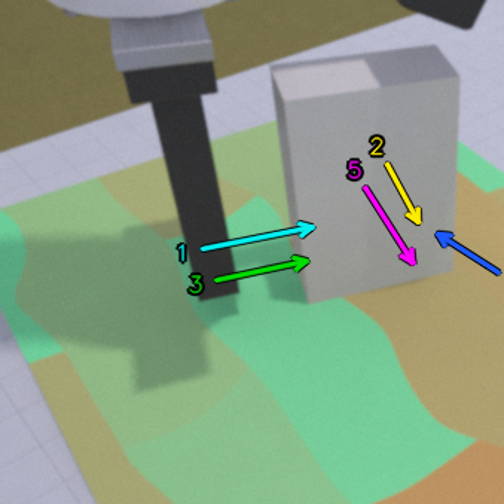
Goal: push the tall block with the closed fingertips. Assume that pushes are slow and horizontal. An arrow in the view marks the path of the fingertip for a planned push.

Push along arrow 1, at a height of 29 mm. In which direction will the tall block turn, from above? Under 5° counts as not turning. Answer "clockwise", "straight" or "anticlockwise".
straight
